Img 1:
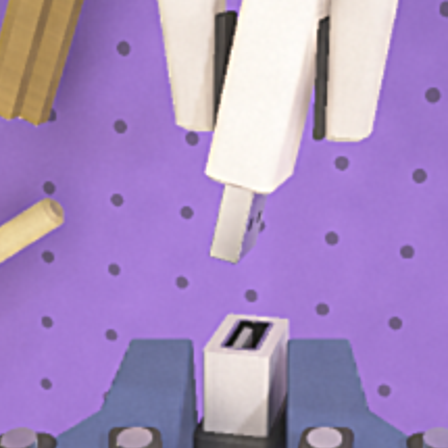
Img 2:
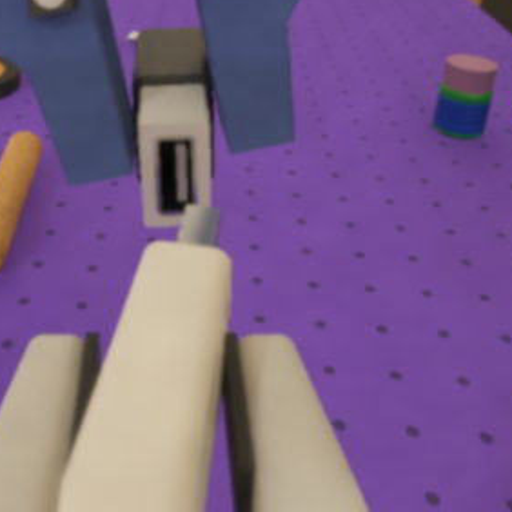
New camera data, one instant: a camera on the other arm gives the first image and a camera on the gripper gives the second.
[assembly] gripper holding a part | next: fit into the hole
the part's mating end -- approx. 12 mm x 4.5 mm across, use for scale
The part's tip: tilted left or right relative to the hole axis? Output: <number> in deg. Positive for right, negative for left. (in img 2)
12

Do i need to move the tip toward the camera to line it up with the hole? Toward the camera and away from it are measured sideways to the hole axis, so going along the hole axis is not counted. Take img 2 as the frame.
yes

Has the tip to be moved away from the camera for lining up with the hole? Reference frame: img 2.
no

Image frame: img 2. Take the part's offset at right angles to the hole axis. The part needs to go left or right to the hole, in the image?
Left

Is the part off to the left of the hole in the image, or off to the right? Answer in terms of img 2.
It's off to the right.

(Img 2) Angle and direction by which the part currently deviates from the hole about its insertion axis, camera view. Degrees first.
2° clockwise

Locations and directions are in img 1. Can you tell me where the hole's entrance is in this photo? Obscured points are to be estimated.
[247, 334]

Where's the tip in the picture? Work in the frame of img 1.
[232, 251]

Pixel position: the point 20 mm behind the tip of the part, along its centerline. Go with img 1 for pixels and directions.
[262, 123]

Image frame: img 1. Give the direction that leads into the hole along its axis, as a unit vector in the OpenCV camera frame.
[-0.04, 0.93, 0.37]

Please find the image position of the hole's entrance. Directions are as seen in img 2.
[175, 176]

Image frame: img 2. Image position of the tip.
[202, 243]

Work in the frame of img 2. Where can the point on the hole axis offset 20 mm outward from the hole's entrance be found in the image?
[179, 264]

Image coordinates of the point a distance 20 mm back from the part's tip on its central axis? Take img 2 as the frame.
[174, 358]

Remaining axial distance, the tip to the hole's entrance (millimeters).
12.4 mm

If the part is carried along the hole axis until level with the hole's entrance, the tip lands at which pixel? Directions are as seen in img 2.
[198, 191]

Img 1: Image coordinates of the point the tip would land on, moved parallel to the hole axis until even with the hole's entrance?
[231, 326]

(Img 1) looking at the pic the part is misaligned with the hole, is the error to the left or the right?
to the left

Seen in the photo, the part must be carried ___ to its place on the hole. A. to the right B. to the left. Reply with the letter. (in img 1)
A

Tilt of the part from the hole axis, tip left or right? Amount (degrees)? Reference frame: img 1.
12 degrees left

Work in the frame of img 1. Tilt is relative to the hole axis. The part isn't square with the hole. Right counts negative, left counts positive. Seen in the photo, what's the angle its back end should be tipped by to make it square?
12°
